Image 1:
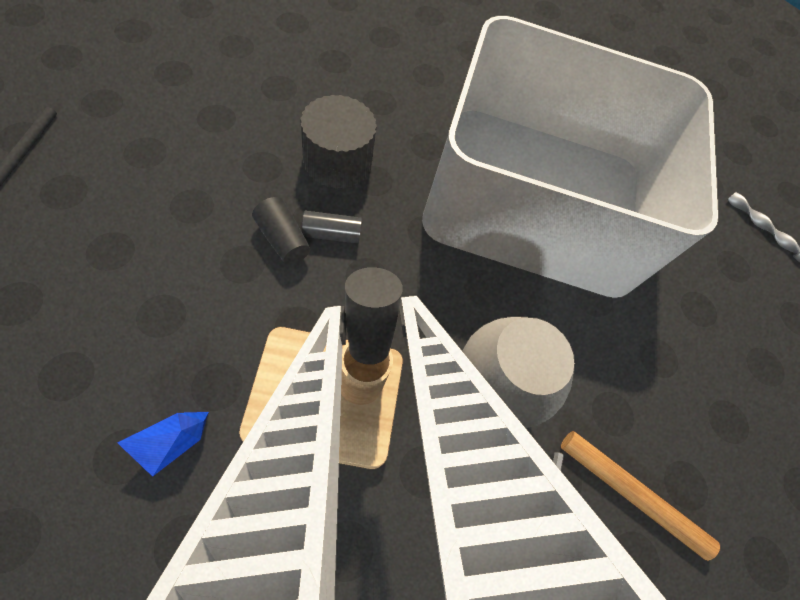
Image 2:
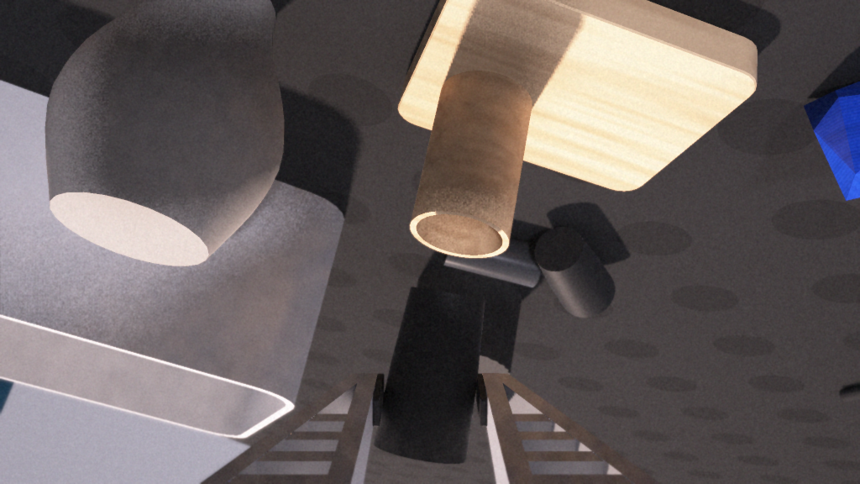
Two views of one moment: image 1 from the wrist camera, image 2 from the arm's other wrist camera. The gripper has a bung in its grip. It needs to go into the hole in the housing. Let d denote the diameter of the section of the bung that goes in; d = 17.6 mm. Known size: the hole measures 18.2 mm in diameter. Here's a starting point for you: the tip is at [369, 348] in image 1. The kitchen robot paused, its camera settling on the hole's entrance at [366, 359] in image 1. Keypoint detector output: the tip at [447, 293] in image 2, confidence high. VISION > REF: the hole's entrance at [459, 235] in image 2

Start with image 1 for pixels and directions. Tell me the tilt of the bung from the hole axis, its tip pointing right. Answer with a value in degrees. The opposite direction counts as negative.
+6
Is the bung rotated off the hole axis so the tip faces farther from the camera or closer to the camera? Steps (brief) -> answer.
If it were straight, the bung would be seen about 20° from end-on
It's seen about 39° from end-on
Its back end leans 39 - 20 = 19° farther from the camera, so its tip points closer to the camera
Answer: Closer
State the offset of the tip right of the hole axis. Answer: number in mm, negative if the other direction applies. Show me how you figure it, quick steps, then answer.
Tip at [369, 348], hole at [366, 359]
Gap along the axis ≈ 13.0 mm
Pushed straight in, it lands at [366, 358]
Its miss has a component of 0.2 px left
Scale that way ≈ 2.53 px/mm
Offset = 0.2 / 2.53 = 0.1 mm
Answer: -0.1
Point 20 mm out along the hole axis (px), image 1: [371, 342]
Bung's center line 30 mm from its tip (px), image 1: [373, 290]
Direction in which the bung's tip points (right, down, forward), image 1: [-0.09, 0.70, 0.71]
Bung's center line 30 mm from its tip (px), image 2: [420, 443]
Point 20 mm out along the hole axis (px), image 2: [441, 325]
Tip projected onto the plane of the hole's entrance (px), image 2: [459, 236]
